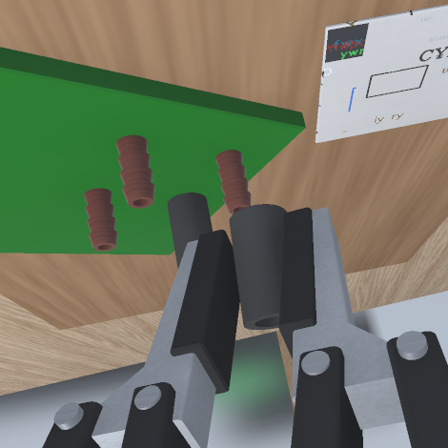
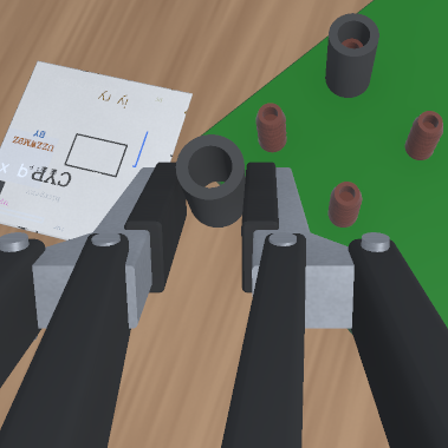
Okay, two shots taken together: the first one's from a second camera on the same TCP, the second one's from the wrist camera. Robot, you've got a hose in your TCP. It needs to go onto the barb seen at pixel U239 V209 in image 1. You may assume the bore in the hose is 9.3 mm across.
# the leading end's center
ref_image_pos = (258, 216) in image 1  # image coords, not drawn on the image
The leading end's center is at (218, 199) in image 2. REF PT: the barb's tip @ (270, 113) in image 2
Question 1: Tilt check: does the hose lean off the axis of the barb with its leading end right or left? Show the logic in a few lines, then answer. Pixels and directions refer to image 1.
Leading end at (258, 216)
20 mm back along its center line: (270, 293)
If it were straight, that would be at (275, 293)
The difference has a component of 4.9 px left
At about 4.26 px/mm, that's 4.9 / 4.26 = 1.2 mm
Its tail end leans asin(1.2 / 20) = 3° that way, so its leading end points right
So: Right
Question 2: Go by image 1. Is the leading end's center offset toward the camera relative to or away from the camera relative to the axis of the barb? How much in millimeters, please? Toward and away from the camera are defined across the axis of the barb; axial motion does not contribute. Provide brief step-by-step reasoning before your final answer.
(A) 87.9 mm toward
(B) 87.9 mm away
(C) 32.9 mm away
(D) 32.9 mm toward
Image 1: leading end at (258, 216), barb at (239, 209)
Image 2: leading end at (218, 199), barb at (270, 113)
Let g be the gap along the axis, d the offset away from image 1's camera, and s the offset to the right in image 1
s ≈ 4.5 mm
In image 1 it looks 2.6 mm out along the axis: 0.92 g + 0.4 d - 0.01 s = 2.6
In image 2 it looks -19.8 mm out along the axis: 0.42 g + 0.86 d + 0.29 s = -19.8
Solving: g = 17.2 mm, d = -32.9 mm
So: D
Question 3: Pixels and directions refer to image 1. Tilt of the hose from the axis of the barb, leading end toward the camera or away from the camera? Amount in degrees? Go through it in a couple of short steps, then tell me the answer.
If it were straight, the hose would be seen about 68° from end-on
It's seen about 66° from end-on
Its tail end leans 68 - 66 = 2° toward the camera, so its leading end points away from the camera
So: Away, 2°
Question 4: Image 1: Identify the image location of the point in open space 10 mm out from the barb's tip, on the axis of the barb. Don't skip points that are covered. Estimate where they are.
(246, 239)
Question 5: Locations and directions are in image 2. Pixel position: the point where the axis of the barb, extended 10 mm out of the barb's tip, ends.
(268, 98)
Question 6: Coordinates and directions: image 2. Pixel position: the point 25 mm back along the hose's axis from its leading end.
(210, 169)
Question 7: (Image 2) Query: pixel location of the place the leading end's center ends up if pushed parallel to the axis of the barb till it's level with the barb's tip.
(225, 218)
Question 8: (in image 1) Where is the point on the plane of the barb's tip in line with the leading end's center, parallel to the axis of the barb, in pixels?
(244, 156)
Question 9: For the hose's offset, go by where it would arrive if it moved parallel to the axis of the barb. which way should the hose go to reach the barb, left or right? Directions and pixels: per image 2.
right
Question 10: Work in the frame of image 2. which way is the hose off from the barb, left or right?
left
